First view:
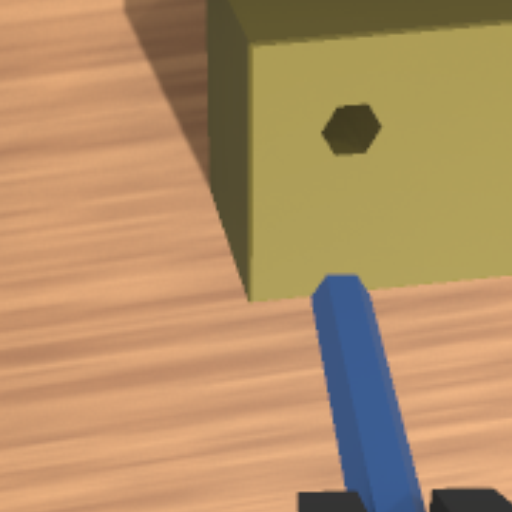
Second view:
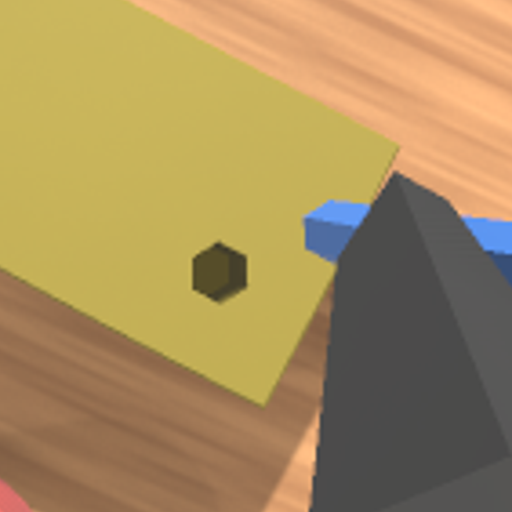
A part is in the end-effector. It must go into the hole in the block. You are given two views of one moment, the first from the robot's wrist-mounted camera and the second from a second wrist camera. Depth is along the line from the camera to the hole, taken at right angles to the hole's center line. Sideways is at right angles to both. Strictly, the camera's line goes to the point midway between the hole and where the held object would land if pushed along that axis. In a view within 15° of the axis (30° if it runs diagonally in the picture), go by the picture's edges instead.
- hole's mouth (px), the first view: (351, 130)
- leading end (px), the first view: (340, 296)
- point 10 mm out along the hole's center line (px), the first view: (370, 161)
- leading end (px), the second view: (330, 231)
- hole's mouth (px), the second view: (219, 272)
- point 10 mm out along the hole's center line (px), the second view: (224, 273)
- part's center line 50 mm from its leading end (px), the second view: (478, 261)
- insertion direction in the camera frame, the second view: [-0.03, 0.17, 0.98]
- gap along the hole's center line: 26.6 mm
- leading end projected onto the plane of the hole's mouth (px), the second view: (303, 234)
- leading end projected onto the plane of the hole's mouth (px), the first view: (295, 198)

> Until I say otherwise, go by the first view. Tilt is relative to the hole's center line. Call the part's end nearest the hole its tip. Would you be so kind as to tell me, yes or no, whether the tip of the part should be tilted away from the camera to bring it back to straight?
No

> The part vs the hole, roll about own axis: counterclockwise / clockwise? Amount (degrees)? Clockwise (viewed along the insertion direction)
0°

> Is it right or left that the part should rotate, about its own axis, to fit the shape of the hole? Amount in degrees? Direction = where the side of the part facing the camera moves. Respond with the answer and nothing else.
0°

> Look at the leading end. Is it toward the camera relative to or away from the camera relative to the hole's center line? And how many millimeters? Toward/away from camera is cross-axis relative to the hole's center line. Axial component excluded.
away, 5.6 mm

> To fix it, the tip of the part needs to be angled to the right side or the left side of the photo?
It needs to be angled to the left side.

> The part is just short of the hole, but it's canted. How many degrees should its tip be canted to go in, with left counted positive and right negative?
+6°
